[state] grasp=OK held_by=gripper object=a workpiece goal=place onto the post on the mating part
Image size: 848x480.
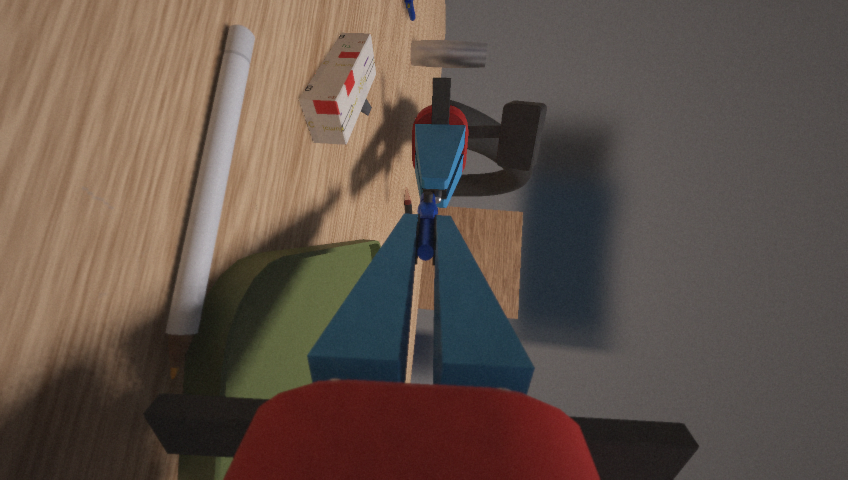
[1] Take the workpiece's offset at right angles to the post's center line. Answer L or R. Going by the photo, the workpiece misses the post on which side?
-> L
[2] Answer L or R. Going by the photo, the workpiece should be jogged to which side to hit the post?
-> R
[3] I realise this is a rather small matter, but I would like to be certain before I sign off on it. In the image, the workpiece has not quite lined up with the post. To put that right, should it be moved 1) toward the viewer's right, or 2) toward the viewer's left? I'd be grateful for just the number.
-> 1
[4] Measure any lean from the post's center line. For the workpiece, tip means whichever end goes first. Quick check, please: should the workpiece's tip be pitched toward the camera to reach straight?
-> Yes
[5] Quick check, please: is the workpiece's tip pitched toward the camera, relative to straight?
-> No
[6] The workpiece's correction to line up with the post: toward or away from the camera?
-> Away
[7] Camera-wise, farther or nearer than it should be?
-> Nearer
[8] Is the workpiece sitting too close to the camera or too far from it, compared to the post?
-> Too close
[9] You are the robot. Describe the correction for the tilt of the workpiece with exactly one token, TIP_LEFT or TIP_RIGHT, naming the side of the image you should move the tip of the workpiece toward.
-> TIP_RIGHT
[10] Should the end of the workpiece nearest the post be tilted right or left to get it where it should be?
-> right
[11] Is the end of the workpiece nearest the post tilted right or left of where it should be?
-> left
